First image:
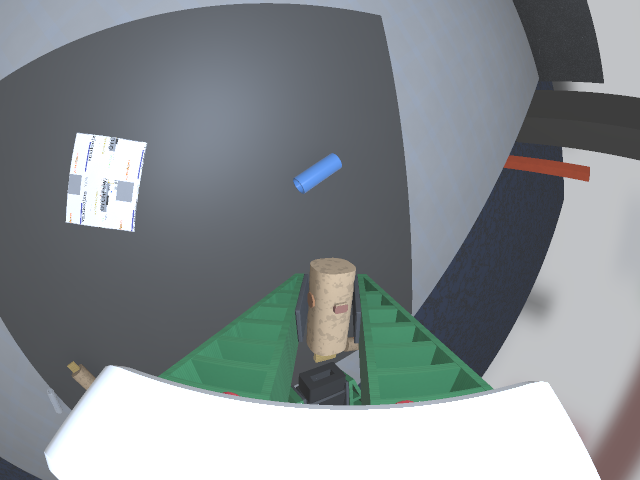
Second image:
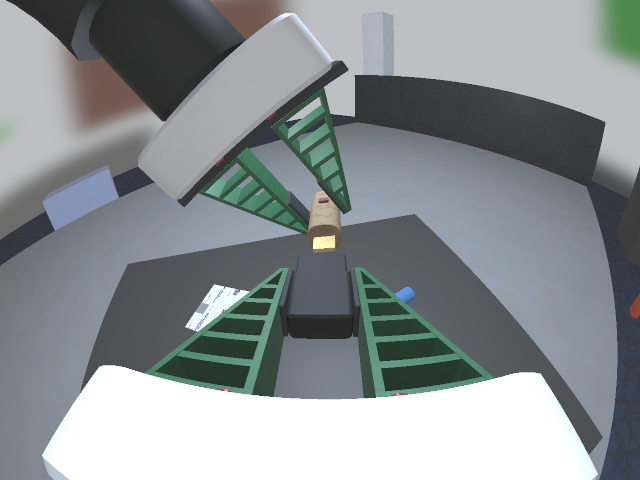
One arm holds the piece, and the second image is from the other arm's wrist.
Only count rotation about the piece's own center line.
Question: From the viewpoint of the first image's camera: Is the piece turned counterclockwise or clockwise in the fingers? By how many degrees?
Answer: 28.9° counterclockwise
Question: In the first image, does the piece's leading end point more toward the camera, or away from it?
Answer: away
